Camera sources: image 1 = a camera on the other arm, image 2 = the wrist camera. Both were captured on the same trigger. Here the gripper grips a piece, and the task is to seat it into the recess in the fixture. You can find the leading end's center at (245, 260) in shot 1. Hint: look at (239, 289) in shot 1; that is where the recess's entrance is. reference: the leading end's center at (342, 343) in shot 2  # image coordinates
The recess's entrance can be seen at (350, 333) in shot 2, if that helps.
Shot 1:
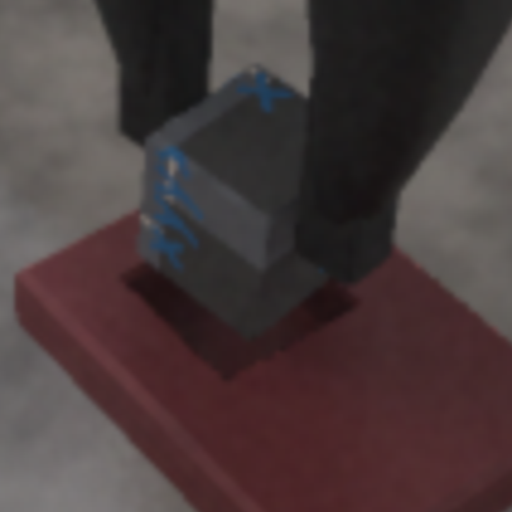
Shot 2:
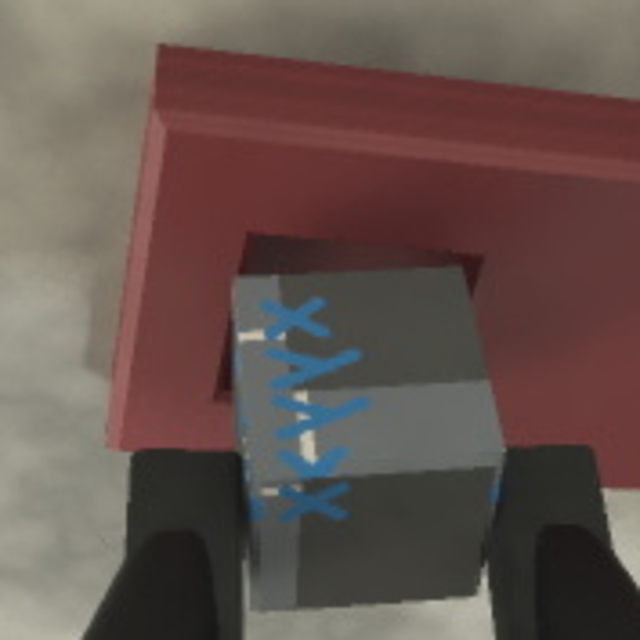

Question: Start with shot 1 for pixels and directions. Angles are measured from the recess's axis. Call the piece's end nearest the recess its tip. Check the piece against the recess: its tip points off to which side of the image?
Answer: Left

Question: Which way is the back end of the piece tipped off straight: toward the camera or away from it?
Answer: The back end is tipped toward the camera.

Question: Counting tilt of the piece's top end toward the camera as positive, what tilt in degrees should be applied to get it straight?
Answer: -2.9°

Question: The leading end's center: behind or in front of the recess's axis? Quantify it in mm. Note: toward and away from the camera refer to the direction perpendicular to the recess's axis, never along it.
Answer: behind, 2 mm

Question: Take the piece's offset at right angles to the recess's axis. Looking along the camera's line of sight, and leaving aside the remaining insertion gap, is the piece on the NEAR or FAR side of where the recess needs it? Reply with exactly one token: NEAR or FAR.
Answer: FAR

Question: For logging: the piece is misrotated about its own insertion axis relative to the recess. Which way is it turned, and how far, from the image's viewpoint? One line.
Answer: counterclockwise 8.1 degrees

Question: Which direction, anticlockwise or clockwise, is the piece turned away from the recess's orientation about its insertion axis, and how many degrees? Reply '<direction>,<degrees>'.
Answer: anticlockwise,8.1

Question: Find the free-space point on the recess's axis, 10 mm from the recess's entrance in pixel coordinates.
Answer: (242, 237)

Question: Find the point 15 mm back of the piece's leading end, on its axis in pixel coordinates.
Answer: (256, 183)

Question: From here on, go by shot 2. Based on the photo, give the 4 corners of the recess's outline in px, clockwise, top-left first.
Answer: (255, 239), (486, 263), (434, 415), (222, 397)

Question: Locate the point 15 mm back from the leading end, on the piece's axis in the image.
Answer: (361, 466)

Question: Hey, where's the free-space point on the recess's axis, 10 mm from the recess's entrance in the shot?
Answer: (355, 410)

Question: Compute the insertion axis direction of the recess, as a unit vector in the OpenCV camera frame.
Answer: [-0.01, -0.61, 0.79]

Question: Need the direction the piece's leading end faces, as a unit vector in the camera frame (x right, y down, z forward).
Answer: [-0.08, -0.62, 0.78]

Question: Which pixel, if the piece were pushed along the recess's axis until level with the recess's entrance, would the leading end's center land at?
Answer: (340, 318)

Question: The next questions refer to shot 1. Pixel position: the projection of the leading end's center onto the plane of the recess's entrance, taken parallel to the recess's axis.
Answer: (243, 277)

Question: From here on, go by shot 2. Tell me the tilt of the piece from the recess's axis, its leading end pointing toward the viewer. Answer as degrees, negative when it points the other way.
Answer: 0.9

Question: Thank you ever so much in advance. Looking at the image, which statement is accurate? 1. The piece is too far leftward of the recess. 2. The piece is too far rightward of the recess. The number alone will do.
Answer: 1

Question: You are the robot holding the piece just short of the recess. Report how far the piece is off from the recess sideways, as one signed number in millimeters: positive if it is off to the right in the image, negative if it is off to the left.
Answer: -1 mm
